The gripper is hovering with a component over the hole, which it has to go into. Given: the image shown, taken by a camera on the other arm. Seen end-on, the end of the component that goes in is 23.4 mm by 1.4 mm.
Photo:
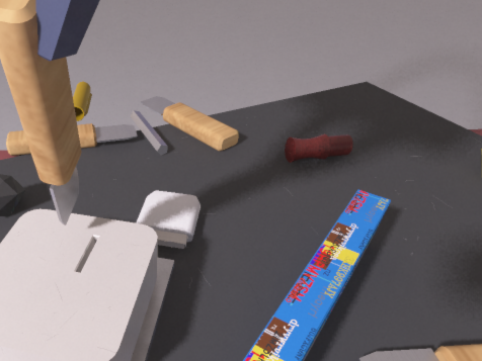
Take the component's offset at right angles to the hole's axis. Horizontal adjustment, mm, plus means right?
4 mm
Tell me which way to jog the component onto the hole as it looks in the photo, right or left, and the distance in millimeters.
Right, 4 millimeters
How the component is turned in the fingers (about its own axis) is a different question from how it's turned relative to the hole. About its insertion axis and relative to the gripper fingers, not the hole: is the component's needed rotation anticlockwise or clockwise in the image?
clockwise
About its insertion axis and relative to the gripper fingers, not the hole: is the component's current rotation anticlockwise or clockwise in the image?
anticlockwise
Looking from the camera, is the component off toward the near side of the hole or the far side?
Far side
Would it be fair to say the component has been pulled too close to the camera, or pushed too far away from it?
pushed
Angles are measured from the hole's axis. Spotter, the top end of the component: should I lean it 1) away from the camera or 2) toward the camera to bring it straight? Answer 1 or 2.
1
